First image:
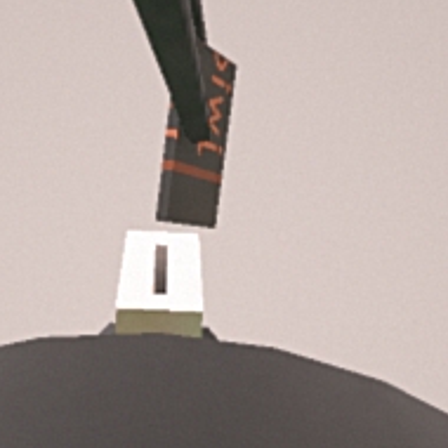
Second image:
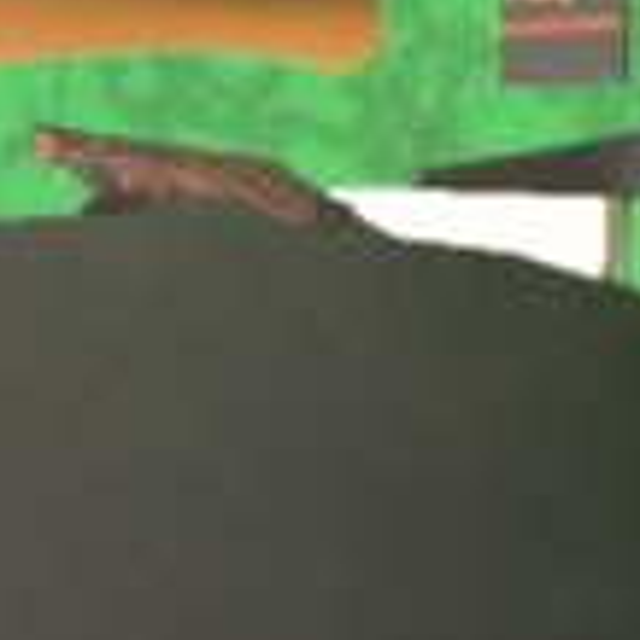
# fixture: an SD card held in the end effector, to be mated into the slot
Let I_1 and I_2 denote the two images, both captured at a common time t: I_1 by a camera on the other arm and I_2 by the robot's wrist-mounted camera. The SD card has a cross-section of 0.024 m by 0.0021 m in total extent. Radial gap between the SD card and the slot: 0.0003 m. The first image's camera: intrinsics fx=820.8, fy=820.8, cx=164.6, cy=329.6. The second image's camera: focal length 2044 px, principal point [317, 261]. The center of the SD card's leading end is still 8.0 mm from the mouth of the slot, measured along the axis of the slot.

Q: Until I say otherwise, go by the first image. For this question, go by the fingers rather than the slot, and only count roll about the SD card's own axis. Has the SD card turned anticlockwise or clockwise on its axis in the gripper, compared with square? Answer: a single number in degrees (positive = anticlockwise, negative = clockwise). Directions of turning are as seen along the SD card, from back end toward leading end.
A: -26

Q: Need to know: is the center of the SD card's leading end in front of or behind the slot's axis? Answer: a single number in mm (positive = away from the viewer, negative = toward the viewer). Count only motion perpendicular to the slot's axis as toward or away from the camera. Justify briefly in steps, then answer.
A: The first image: leading end at [187, 225], slot at [161, 266]
The second image: leading end at [365, 228], slot at [400, 274]
Let g be the gap along the axis, d the offset away from the first image's camera, and s the offset to the right in the first image
s ≈ 4.5 mm
In the first image it looks 7.9 mm out along the axis: 0.92 g + 0.39 d - 0.01 s = 7.9
In the second image it looks 2.1 mm out along the axis: 0.24 g + 0.94 d - 0.25 s = 2.1
Solving: g = 8.1 mm, d = 1.4 mm
Answer: 1.4

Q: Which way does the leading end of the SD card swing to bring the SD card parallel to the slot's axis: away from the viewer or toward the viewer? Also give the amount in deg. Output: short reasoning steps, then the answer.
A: If it were straight, the SD card would be seen about 70° from end-on
It's seen about 90° from end-on
Its back end leans 90 - 70 = 20° away from the viewer, so its leading end points toward the viewer
Answer: away, 20 deg

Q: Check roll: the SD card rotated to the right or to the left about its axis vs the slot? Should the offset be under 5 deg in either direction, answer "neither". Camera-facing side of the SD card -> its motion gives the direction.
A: left
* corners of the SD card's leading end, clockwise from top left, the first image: [155, 221], [165, 222], [215, 229], [205, 227]
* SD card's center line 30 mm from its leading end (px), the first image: [208, 60]
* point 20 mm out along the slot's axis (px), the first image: [166, 163]
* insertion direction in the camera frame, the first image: [-0.04, 0.89, 0.46]
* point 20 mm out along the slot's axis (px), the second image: [343, 286]
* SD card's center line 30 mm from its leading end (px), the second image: [142, 203]
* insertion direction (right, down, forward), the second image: [0.28, -0.05, 0.96]
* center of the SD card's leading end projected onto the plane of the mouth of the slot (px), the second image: [387, 225]
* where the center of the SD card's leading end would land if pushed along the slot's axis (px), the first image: [185, 265]

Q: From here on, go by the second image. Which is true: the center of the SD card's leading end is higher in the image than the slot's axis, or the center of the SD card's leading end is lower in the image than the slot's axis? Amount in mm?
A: higher, 4.5 mm

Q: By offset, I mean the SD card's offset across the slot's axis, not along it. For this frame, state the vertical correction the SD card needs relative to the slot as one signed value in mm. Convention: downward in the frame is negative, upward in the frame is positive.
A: -4.5 mm

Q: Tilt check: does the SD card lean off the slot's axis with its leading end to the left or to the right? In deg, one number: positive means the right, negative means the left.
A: 20

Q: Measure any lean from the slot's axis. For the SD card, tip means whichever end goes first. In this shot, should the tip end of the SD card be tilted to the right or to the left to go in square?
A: It should be tilted to the left.
